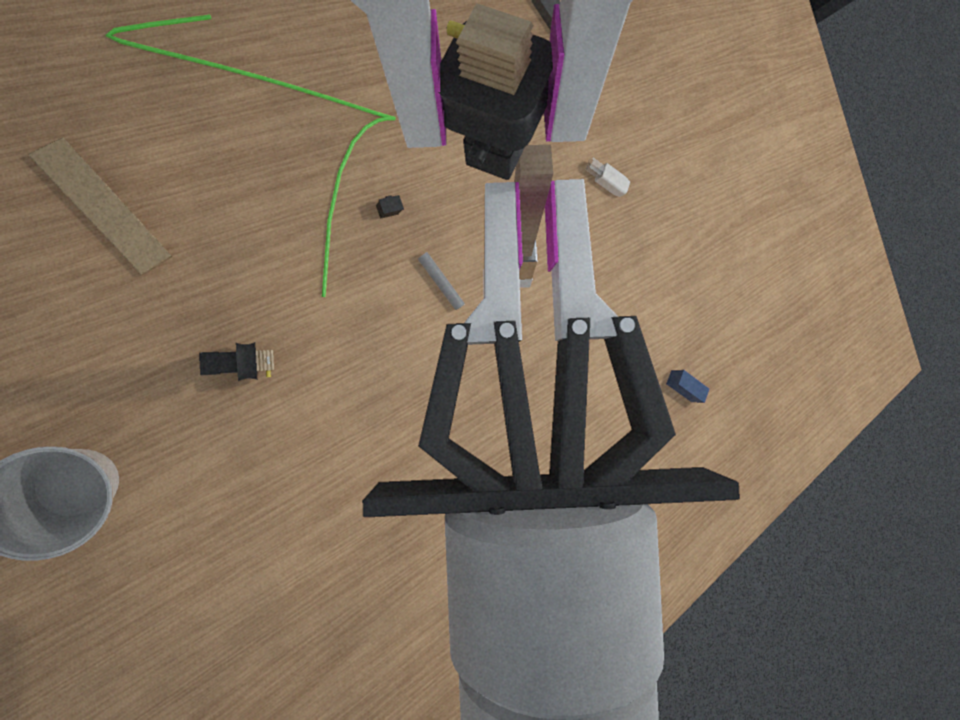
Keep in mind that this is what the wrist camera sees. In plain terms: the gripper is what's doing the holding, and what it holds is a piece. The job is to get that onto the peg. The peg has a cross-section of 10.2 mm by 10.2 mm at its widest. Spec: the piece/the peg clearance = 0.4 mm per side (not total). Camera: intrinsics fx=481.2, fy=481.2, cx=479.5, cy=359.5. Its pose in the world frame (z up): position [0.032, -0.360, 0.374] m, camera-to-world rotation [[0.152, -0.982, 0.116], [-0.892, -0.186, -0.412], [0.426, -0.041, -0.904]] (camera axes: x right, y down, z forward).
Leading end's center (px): (496, 153)
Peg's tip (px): (535, 159)
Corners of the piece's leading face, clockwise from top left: (483, 125), (527, 141), (508, 181), (464, 165)
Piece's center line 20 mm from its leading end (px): (495, 106)
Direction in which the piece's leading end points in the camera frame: [0.04, 0.19, 0.98]
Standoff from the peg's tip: 3.7 mm
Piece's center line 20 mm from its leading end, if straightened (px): (498, 106)
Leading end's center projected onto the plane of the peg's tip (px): (495, 160)

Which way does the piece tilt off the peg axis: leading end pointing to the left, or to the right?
Right

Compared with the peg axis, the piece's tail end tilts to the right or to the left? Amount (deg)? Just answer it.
2 degrees left

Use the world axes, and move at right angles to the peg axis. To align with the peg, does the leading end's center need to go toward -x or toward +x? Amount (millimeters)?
2.2 mm +x

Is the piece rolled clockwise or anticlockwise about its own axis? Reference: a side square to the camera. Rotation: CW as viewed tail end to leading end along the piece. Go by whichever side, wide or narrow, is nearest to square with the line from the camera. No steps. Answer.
Clockwise

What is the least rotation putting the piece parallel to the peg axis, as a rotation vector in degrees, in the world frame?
[2, 0, 0]

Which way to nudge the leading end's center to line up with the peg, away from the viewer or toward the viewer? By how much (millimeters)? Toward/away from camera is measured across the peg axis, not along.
1.9 mm away

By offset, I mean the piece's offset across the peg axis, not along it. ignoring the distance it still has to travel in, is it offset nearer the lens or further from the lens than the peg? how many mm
nearer the lens, 1.9 mm

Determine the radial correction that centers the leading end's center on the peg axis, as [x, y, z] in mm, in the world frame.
[2.2, -11.2, 5.3]

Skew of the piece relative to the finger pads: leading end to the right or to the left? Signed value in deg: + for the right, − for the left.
1

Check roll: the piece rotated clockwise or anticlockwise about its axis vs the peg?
Clockwise

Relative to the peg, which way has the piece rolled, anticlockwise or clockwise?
Clockwise

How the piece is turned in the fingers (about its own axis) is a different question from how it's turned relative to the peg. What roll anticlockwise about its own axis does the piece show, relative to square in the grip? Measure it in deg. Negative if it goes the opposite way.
-26

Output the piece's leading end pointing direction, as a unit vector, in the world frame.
[-0.07, -0.48, -0.88]
